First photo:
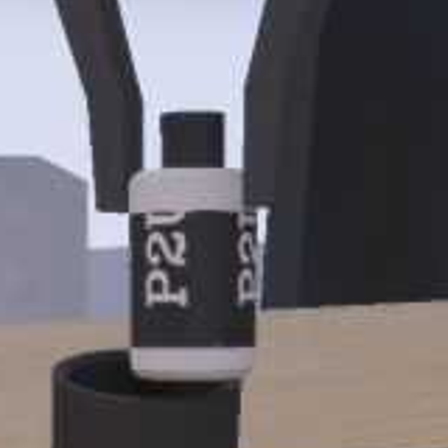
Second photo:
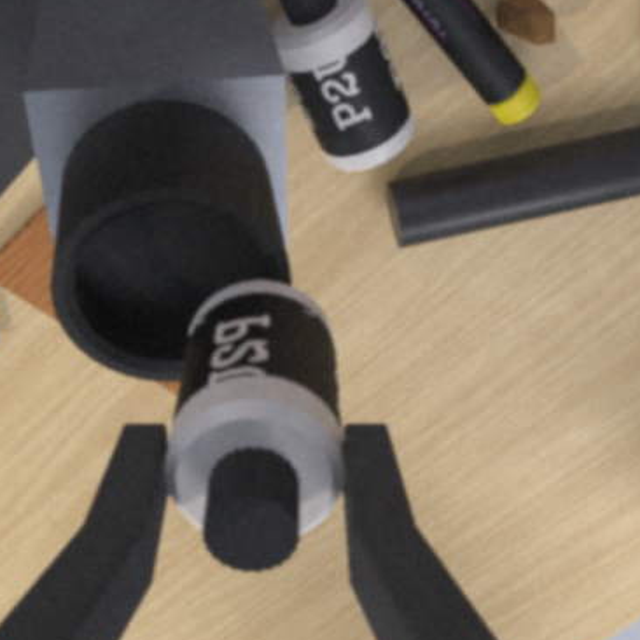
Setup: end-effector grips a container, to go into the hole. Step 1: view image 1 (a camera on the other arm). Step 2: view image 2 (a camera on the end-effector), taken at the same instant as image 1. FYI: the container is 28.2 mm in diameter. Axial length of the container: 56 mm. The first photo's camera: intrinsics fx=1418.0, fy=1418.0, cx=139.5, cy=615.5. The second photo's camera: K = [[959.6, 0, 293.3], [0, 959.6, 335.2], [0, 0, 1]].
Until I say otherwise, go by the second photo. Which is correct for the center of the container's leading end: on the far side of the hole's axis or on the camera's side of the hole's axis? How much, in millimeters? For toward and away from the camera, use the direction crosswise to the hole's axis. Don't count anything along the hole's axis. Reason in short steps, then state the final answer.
The second photo: leading end at (262, 341), hole at (173, 292)
The first photo: leading end at (193, 376), hole at (146, 373)
Let g be the gap along the axis, d the offset away from the second photo's camera, and s the offset to the right in the second photo
s ≈ 15.8 mm
In the second photo it looks 10.3 mm out along the axis: 0.59 g + 0.8 d - 0.06 s = 10.3
In the first photo it looks -0.3 mm out along the axis: 0.96 g - 0.25 d - 0.1 s = -0.3
Solving: g = 4.2 mm, d = 11.0 mm
Answer: 11.0 mm to the far side
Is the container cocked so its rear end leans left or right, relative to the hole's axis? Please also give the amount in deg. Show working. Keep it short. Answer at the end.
Leading end at (262, 341)
50 mm back along its center line: (252, 508)
If it were straight, that would be at (296, 546)
The difference has a component of 40.3 px left
At about 6.61 px/mm, that's 40.3 / 6.61 = 6.1 mm
Its rear end leans asin(6.1 / 50) = 7° that way, so its leading end points right
Answer: 7° left
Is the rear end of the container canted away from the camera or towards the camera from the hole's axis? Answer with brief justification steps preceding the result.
If it were straight, the container would be seen about 40° from end-on
It's seen about 30° from end-on
Its rear end leans 40 - 30 = 10° towards the camera, so its leading end points away from the camera
Answer: Towards
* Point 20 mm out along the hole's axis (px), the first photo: (149, 288)
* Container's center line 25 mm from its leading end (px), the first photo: (193, 262)
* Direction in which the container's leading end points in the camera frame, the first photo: [0.01, 0.97, 0.23]
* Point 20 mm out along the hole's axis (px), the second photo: (177, 361)
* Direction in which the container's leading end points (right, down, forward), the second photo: [0.00, -0.49, 0.87]
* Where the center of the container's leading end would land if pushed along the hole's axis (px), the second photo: (260, 328)
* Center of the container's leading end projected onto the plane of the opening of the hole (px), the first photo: (192, 393)
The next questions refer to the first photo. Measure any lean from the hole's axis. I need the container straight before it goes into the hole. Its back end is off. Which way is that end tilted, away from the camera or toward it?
Away from the camera.
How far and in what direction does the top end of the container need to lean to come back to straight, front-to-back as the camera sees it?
12° toward the camera
